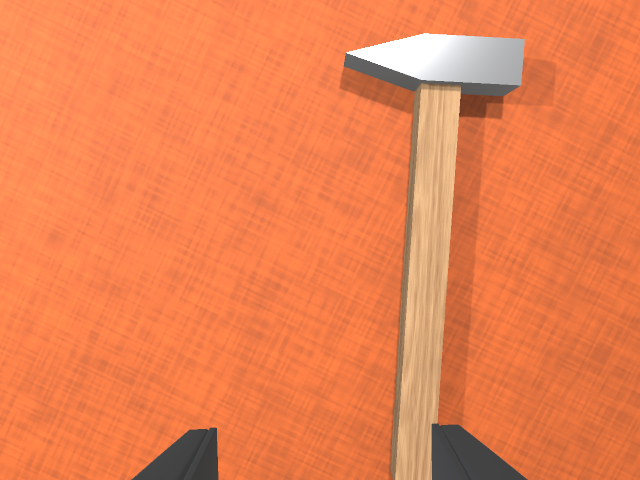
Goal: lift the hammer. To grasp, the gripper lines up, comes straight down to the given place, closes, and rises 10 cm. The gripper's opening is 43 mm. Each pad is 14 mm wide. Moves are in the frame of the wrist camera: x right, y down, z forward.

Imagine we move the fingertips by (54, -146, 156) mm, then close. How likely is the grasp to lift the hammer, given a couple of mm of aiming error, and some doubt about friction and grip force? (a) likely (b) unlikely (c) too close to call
b
